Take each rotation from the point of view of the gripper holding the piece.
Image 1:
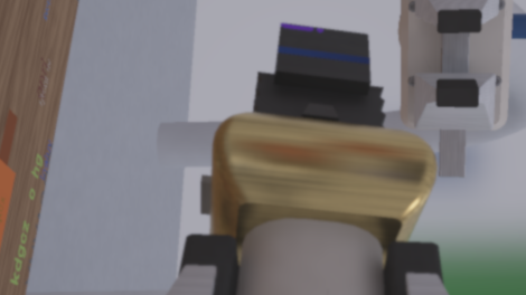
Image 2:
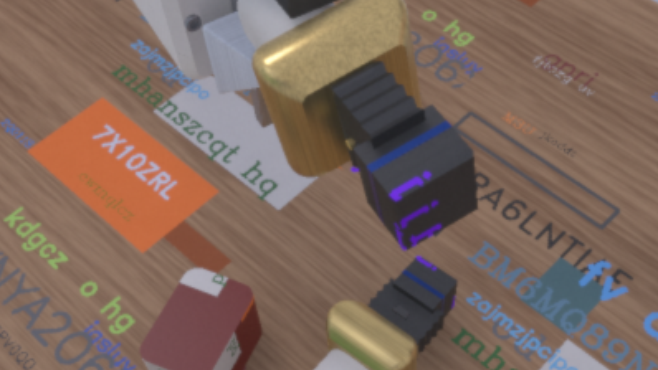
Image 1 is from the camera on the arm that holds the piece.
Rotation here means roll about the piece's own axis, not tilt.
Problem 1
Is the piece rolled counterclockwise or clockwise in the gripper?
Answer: Clockwise

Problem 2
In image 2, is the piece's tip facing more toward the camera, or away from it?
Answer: Toward

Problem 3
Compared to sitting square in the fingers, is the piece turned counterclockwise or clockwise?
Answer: Clockwise
